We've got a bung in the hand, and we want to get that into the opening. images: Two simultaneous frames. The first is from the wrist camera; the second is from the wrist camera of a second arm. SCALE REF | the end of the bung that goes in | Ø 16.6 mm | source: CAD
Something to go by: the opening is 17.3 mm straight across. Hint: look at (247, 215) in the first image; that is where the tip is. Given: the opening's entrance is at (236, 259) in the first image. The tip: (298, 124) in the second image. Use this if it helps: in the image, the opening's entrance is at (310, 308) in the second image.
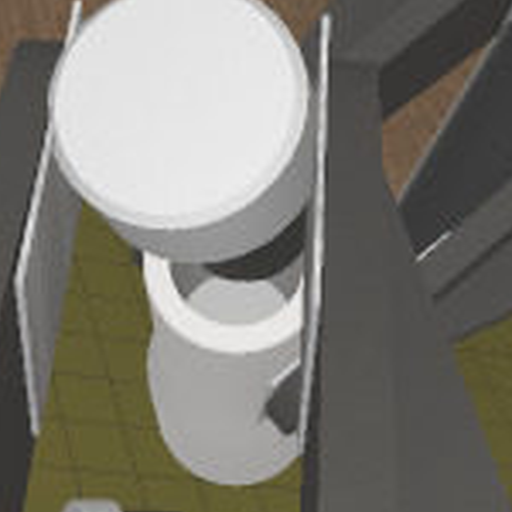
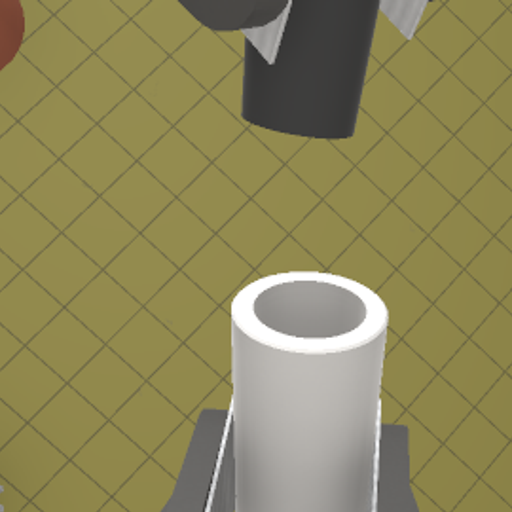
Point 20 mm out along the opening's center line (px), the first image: (237, 211)
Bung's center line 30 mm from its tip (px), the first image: (192, 128)
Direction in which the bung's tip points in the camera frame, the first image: [0.16, 0.33, 0.93]
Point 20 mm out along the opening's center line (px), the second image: (315, 179)
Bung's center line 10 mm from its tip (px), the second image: (308, 41)
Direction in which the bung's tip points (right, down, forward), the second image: [-0.16, 0.84, 0.52]
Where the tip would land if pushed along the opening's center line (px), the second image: (292, 303)
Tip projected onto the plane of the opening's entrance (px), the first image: (245, 280)
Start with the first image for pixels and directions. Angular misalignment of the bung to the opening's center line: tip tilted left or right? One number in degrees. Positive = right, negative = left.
10
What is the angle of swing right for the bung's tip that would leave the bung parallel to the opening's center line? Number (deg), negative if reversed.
-10
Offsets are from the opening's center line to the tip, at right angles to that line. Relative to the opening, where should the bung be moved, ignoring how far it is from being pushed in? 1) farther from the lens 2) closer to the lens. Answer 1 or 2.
1
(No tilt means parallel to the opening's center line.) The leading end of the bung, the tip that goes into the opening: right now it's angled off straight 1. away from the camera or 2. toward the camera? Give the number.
1
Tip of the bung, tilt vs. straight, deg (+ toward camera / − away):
-2°
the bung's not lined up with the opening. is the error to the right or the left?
to the right
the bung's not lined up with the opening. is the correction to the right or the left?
to the left
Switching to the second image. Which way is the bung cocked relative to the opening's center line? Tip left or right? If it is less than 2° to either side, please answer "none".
Left
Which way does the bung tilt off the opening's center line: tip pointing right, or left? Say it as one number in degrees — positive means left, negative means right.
6
